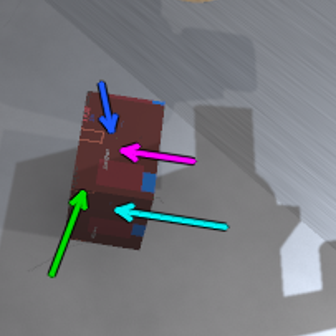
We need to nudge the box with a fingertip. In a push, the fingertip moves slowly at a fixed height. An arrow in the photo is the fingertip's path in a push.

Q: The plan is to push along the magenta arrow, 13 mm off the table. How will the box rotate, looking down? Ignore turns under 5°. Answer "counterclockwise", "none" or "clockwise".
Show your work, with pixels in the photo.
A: The push goes from (193, 161) to (123, 150).
In the photo, it goes mostly left.
The center of mass is at (113, 171). Projected to the push's height, it's at (110, 185).
The push's line passes above the center of mass.
Pushing left, above the center of mass, turns it counterclockwise.
Answer: counterclockwise
